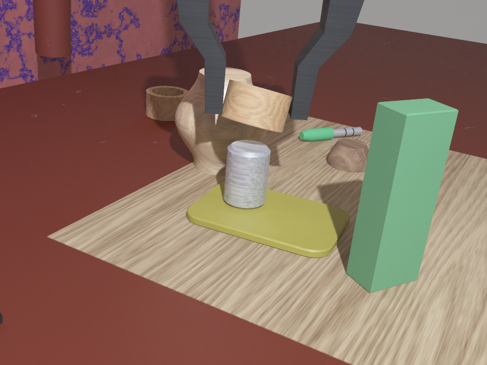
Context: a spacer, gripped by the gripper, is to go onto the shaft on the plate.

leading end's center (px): (251, 124)
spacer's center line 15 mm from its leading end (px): (258, 97)
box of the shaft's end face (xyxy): [231, 139, 267, 152]
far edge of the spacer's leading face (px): (249, 122)
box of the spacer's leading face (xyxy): [219, 115, 282, 133]
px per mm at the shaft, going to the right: 1.8
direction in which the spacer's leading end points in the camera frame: [-0.27, 0.95, 0.15]
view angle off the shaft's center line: 70 deg
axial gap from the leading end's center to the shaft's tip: 12.6 mm
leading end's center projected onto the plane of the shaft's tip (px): (249, 145)
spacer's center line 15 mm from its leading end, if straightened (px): (253, 97)

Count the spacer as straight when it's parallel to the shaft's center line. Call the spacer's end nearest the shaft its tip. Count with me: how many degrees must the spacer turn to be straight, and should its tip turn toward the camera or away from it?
15 degrees, away from the camera.

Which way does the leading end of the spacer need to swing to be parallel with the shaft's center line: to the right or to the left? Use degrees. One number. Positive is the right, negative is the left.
10

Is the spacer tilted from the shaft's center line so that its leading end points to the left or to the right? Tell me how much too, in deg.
left, 10 deg

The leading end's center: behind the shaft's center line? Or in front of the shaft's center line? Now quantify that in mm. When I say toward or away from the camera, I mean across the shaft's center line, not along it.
behind, 0.3 mm
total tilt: 18 deg
